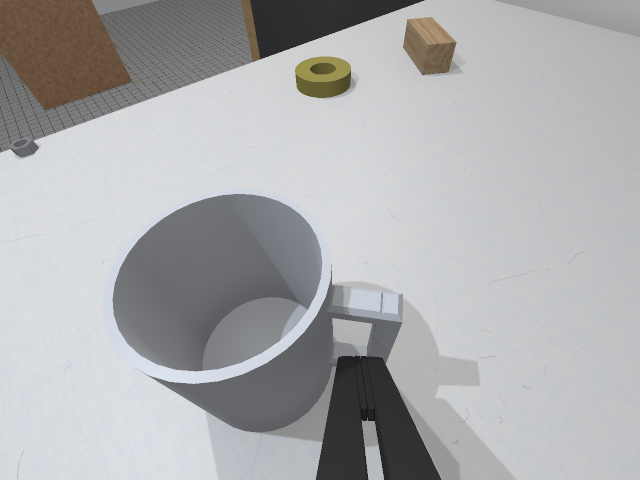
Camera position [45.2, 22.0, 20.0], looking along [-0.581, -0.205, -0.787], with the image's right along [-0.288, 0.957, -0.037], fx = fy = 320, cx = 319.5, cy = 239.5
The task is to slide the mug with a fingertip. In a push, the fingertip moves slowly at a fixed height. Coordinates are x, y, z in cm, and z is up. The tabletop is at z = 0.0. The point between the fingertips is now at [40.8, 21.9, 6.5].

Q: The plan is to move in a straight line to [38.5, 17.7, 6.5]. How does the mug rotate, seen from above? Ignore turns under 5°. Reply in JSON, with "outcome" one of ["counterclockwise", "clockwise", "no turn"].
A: {"outcome": "counterclockwise"}

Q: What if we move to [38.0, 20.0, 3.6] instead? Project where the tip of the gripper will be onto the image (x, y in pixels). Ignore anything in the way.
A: [333, 316]

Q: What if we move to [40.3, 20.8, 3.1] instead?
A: [335, 365]

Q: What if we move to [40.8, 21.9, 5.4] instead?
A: [357, 368]

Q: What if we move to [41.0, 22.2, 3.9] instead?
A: [361, 384]
